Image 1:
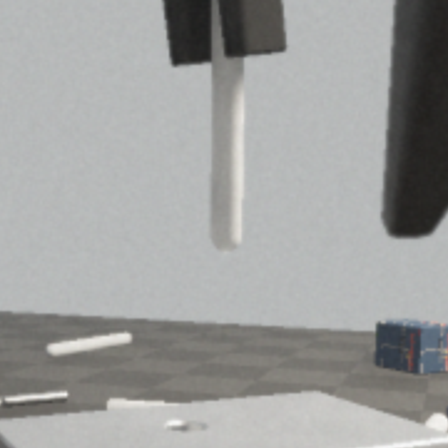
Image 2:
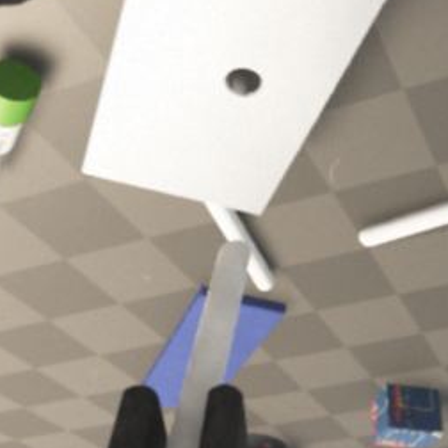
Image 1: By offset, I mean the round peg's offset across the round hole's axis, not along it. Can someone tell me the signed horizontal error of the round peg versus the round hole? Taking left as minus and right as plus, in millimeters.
+9.1 mm
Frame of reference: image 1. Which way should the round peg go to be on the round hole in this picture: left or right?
left
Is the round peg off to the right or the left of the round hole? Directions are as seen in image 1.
It's off to the right.
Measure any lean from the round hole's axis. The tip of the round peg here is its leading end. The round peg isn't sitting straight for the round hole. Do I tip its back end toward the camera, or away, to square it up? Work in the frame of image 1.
Away
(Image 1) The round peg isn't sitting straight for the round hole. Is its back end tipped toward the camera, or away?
Toward
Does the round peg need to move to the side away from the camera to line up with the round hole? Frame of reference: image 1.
No
